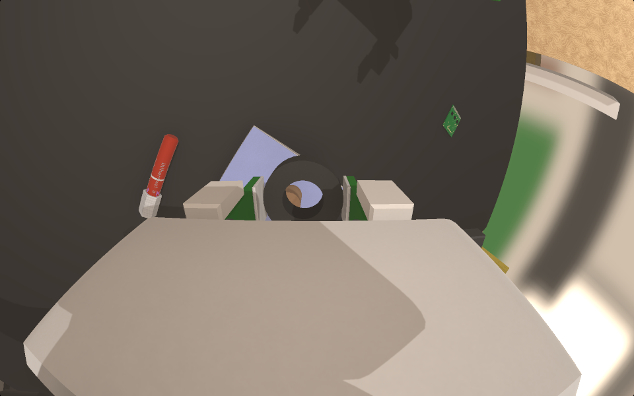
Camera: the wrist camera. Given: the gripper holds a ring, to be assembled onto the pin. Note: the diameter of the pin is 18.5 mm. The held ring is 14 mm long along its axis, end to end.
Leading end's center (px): [304, 190]
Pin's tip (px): [287, 204]
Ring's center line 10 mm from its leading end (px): [303, 197]
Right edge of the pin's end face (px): [300, 204]
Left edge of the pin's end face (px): [275, 204]
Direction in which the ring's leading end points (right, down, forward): [0.00, -0.37, 0.93]

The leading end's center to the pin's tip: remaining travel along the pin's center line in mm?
Hard to tell from nearly end-on: probably 34 to 51 mm. A side view would settle it.
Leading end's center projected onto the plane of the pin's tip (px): [305, 180]

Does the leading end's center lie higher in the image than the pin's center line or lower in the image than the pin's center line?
Higher

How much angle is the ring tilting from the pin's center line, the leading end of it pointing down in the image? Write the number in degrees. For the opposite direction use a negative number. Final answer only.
-9

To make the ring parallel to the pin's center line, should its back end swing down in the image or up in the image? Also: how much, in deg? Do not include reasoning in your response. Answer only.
Up, 9°
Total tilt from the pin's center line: 10°
